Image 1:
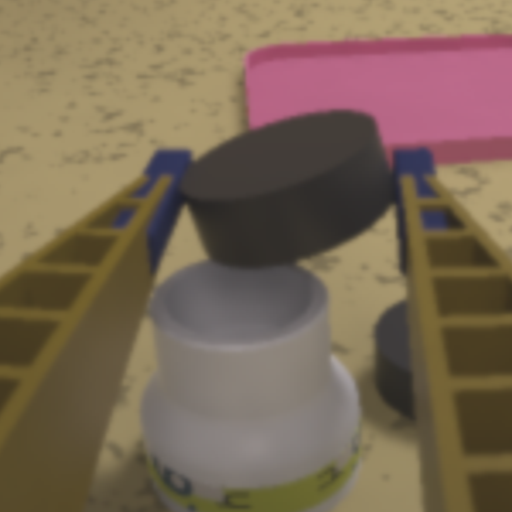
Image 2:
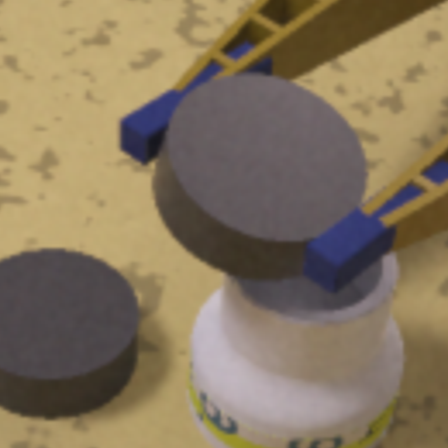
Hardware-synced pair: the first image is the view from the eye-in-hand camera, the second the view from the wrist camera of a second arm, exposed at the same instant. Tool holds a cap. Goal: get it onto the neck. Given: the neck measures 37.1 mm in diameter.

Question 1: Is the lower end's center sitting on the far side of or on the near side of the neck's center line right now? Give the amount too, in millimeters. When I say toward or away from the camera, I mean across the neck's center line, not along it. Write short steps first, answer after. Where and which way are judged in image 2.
Image 2: lower end at (249, 196), neck at (312, 259)
Image 1: lower end at (299, 216), neck at (238, 296)
Let g be the gap along the axis, d the offset away from image 2's camera, and s the offset to the right in image 2
s ≈ -14.6 mm
In image 2 it looks 10.8 mm out along the axis: 0.72 g + 0.7 d + 0.02 s = 10.8
In image 1 it looks 15.2 mm out along the axis: 0.86 g - 0.47 d - 0.23 s = 15.2
Solving: g = 14.4 mm, d = 1.1 mm
So: far side, 1.1 mm
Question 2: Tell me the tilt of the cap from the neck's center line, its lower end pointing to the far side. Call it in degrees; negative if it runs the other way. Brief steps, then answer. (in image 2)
If it were straight, the cap would be seen about 48° from end-on
It's seen about 39° from end-on
Its tail end leans 48 - 39 = 9° to the near side, so its lower end points to the far side
So: 9
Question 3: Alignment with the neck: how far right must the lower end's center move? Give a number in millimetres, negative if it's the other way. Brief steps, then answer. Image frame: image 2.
Lower end at (249, 196), neck at (312, 259)
Gap along the axis ≈ 14.4 mm
Pushed straight on, it lands at (244, 246)
Its miss has a component of 68.8 px left
Scale that way ≈ 4.71 px/mm
Offset = 68.8 / 4.71 = 14.6 mm
So: 14.6
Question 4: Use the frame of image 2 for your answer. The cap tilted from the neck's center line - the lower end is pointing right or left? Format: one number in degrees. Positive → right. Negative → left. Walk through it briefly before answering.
Lower end at (249, 196)
10 mm back along its center line: (262, 168)
If it were straight, that would be at (253, 160)
The difference has a component of 10.0 px right
At about 4.99 px/mm, that's 10.0 / 4.99 = 2.0 mm
Its tail end leans asin(2.0 / 10) = 12° that way, so its lower end points left
So: -12
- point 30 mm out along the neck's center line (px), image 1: (228, 160)
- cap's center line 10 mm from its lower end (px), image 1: (284, 172)
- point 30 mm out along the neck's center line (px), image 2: (328, 152)
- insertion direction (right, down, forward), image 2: [-0.04, 0.70, 0.71]
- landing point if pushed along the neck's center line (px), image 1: (301, 278)
